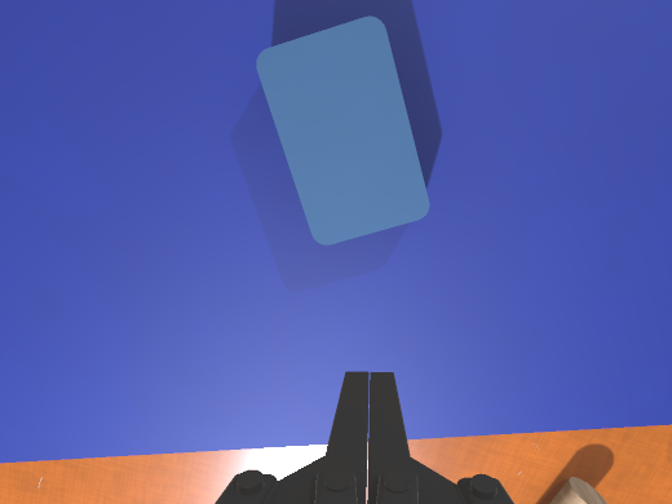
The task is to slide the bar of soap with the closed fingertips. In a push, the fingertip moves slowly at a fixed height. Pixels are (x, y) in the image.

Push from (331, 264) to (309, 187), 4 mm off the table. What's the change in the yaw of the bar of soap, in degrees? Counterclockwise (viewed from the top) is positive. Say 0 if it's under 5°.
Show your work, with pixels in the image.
In the image, it goes mostly up.
The center of mass is at (348, 138).
The push's line passes left of the center of mass.
Pushing up, left of the center of mass, turns it clockwise.
Answer: -17
